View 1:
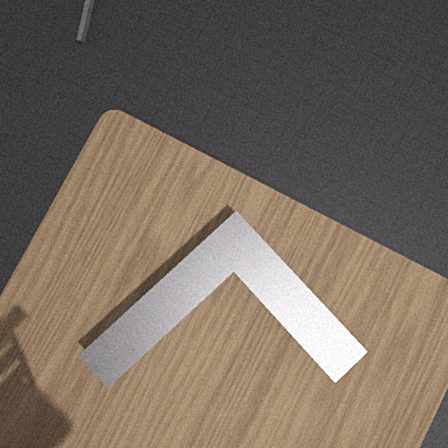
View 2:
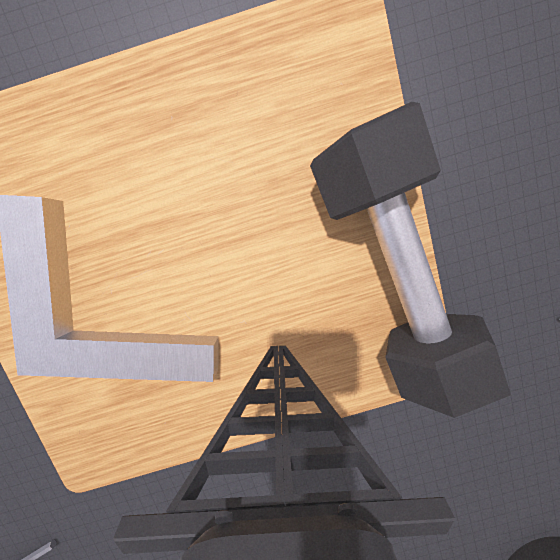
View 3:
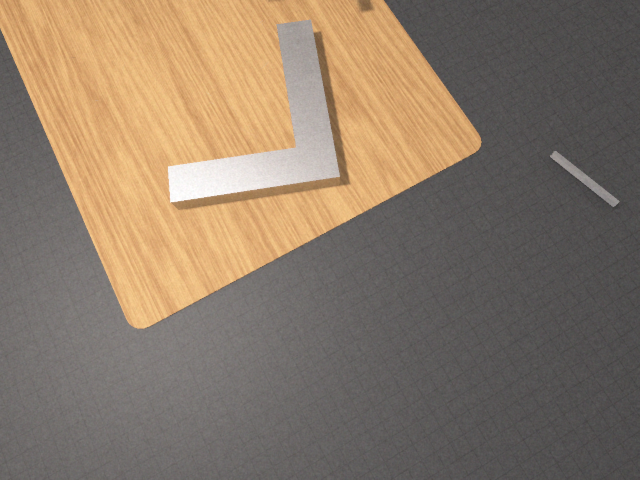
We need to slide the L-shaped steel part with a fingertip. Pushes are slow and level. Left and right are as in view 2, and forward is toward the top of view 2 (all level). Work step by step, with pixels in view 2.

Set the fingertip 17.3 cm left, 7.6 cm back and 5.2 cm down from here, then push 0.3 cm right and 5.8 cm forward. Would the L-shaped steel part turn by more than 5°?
Center of mass: (89, 320)
Path: (63, 412) to (57, 345)
Looking along the push, its line passes 2.5 cm left of the center of mass.
Pushing on the left turns it clockwise.
Answer: Yes.
